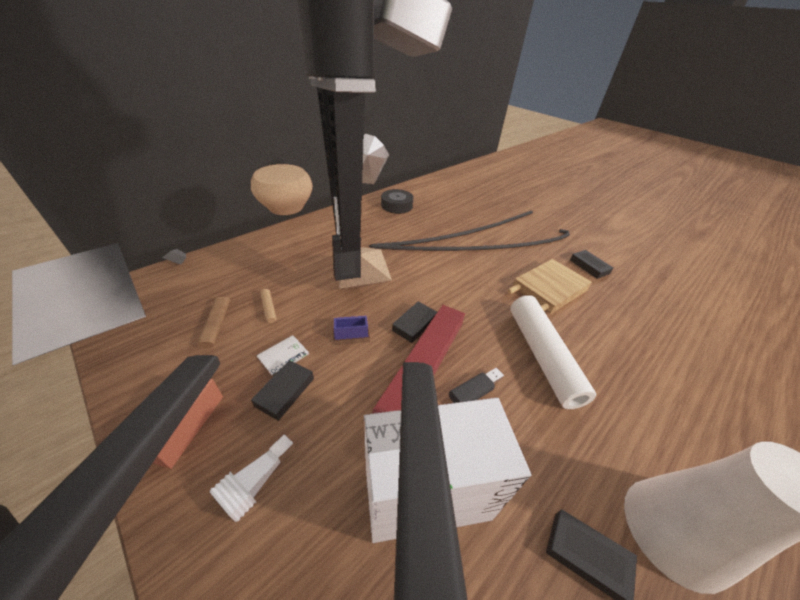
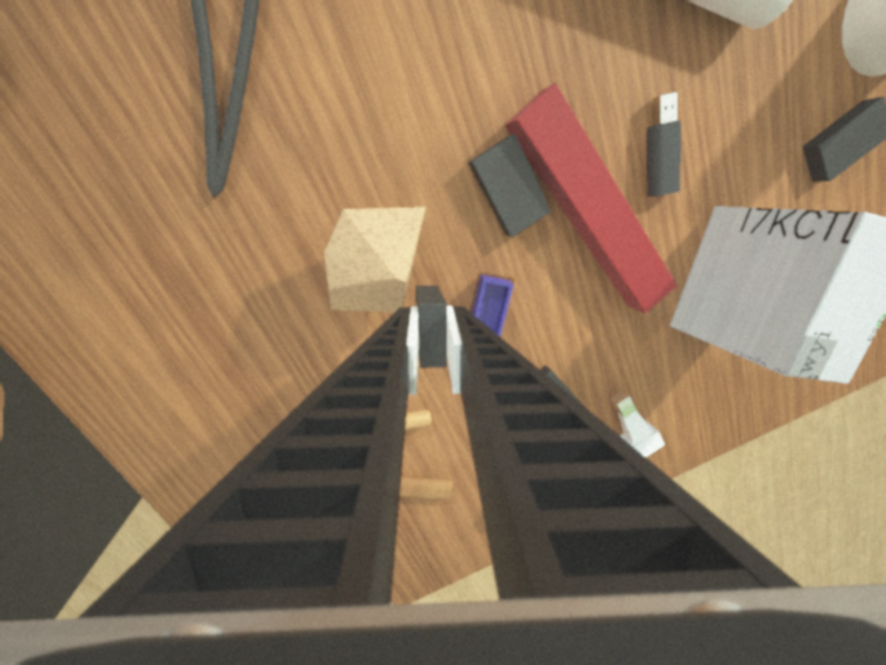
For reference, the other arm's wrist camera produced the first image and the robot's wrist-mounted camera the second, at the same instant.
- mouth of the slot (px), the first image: (350, 322)
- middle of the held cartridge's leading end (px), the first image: (347, 276)
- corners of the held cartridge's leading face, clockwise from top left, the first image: (334, 275), (357, 272), (360, 277), (336, 280)
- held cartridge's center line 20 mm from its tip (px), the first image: (346, 256)
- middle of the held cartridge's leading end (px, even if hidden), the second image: (426, 310)
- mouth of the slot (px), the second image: (492, 309)
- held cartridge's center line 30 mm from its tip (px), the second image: (431, 329)
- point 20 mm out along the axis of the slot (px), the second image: (499, 320)
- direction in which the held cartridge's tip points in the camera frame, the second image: [-0.10, -0.27, 0.96]
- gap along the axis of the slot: 25 mm
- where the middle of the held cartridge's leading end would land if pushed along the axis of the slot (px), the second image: (426, 297)
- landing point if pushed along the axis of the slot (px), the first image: (348, 300)
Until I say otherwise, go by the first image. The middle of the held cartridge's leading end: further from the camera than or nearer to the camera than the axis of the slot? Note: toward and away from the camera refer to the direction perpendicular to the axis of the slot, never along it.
further
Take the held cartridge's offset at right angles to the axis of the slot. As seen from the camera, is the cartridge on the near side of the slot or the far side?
far
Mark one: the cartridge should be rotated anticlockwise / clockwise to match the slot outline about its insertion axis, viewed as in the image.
clockwise
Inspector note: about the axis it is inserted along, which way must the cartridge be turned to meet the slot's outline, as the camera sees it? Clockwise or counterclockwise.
clockwise
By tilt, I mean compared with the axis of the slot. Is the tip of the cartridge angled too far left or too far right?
Too far left
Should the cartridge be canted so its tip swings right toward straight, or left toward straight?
Right
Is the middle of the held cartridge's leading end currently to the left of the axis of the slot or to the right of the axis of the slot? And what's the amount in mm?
0 mm
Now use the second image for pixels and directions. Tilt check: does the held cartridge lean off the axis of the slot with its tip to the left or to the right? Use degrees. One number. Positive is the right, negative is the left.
-3
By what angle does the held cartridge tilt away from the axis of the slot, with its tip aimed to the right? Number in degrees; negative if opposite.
-3
